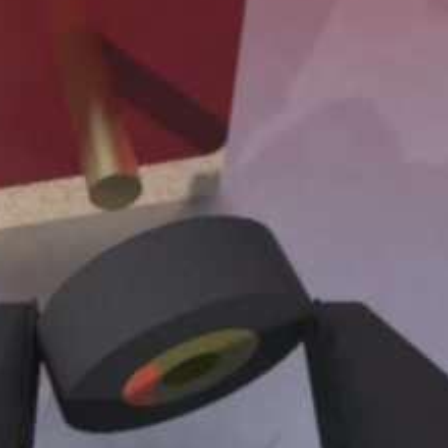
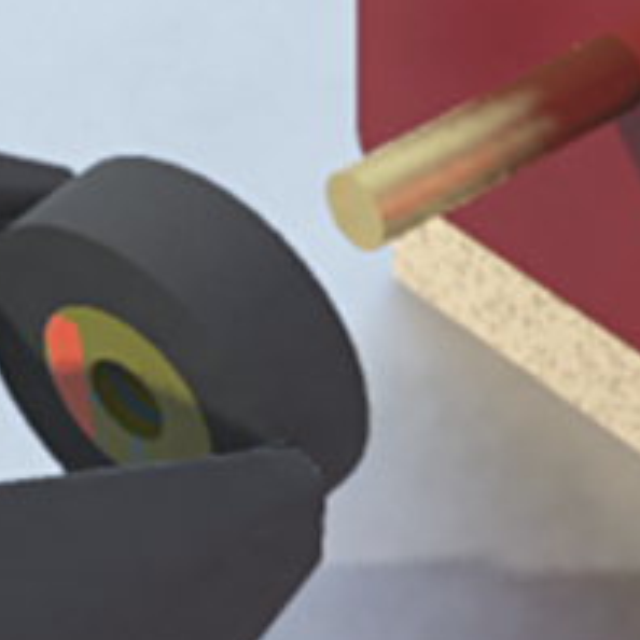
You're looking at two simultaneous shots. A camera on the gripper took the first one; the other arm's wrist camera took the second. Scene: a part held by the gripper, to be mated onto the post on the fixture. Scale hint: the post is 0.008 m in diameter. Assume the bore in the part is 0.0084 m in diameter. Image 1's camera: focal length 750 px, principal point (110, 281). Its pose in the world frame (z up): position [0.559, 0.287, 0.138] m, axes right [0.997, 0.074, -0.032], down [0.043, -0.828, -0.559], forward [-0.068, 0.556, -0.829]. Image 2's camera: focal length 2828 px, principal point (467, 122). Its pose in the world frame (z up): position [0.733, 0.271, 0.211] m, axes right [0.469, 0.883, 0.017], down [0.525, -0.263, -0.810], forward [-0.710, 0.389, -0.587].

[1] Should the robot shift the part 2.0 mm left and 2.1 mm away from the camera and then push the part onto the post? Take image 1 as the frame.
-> No. That move goes the wrong way. Swing the part's tail end 9° left and 6° towards the camera, pivoting on its leading end. Move the part 2.0 mm left and 2.1 mm towards the camera. Then push it straight on.
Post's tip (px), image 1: (115, 192)
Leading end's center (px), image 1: (156, 294)
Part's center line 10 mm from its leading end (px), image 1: (185, 358)
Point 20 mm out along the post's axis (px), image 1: (144, 306)
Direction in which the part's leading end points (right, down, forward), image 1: [-0.35, -0.81, 0.47]
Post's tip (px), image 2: (354, 211)
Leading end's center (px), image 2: (219, 321)
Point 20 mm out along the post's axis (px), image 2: (178, 306)
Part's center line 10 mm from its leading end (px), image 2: (140, 388)
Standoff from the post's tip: 17.4 mm
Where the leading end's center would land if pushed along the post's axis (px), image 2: (370, 239)
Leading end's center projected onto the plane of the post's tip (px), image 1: (131, 198)
